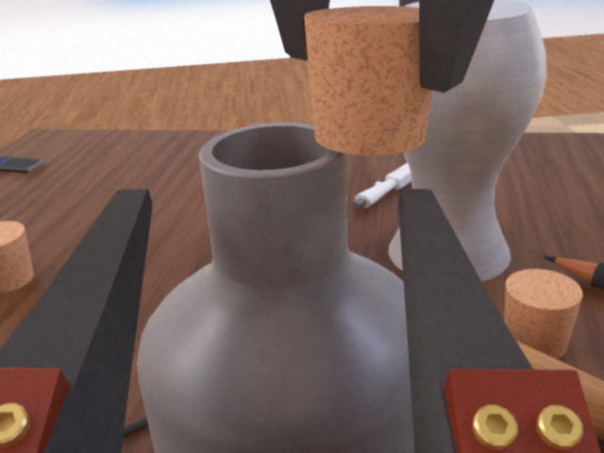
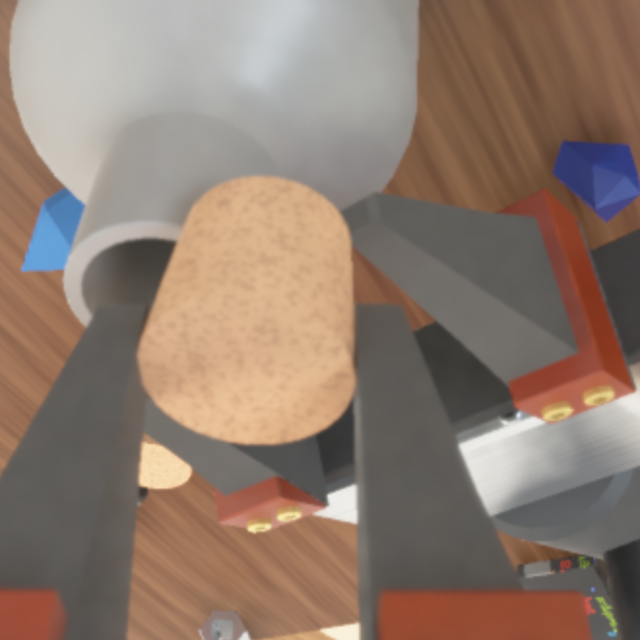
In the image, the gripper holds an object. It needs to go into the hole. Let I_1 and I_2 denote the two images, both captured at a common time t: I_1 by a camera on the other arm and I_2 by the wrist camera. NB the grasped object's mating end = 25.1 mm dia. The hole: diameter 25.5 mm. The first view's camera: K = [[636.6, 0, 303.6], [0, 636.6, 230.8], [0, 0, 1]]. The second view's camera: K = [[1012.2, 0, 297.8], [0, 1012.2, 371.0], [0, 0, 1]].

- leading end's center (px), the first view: (369, 136)
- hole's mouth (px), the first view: (272, 146)
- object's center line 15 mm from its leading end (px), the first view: (371, 64)
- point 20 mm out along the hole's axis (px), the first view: (264, 50)
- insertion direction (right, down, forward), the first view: [0.05, 0.88, 0.48]
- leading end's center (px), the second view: (267, 244)
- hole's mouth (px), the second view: (165, 301)
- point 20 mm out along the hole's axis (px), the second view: (141, 406)
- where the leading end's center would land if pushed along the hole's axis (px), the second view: (268, 241)
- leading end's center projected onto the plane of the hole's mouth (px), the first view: (369, 140)
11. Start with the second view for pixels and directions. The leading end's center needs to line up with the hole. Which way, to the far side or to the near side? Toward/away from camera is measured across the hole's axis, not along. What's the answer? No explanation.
far side
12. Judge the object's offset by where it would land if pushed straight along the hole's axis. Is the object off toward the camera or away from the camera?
toward the camera
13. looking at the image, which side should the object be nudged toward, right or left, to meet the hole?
left
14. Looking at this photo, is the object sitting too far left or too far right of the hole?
It's sitting too far right.
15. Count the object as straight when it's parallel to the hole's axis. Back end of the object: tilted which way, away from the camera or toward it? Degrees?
Toward the camera, 3°
